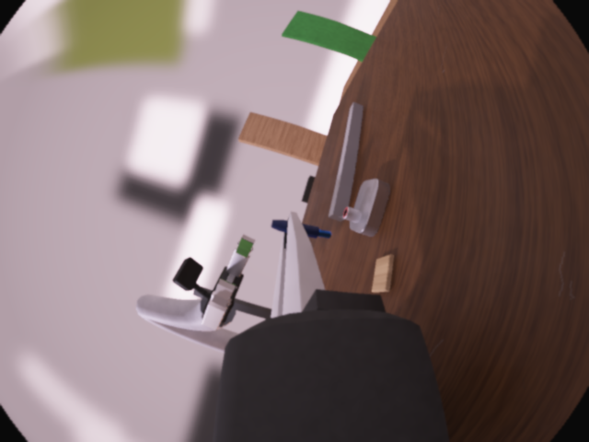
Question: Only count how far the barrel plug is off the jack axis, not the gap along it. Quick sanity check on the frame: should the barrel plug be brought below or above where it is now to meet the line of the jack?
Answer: Above
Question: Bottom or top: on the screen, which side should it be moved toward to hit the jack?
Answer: top
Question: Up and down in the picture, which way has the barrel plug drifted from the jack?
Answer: Down
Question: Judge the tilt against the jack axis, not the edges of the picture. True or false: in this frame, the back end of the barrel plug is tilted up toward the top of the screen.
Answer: False
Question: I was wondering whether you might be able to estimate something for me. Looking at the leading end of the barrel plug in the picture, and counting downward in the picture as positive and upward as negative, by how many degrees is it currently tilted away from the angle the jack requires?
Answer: -6°
